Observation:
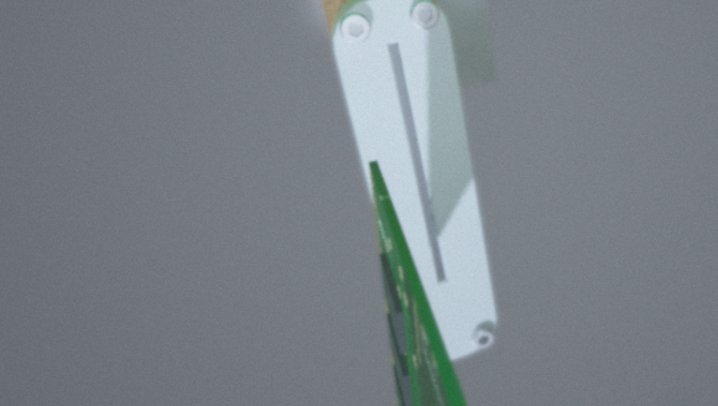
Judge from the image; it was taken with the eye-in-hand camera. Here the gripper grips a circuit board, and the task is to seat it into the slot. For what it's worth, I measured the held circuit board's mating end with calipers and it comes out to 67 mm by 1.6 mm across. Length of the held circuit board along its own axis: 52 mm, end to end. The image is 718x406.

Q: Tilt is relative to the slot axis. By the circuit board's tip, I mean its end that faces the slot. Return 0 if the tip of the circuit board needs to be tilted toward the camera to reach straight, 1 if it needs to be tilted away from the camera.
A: 1

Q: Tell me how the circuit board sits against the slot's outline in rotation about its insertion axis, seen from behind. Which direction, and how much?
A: Clockwise, 6 degrees

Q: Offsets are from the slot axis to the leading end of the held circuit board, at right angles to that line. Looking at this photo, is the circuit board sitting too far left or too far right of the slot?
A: It's sitting too far left.

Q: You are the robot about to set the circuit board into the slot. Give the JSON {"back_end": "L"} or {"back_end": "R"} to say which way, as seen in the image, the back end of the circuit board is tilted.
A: {"back_end": "R"}

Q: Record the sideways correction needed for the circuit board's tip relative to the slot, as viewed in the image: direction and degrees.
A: Right, 2°

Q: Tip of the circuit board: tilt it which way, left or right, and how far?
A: 2° to the right

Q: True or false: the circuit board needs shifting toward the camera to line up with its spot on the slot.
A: True

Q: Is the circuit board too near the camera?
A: No

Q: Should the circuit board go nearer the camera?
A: Yes
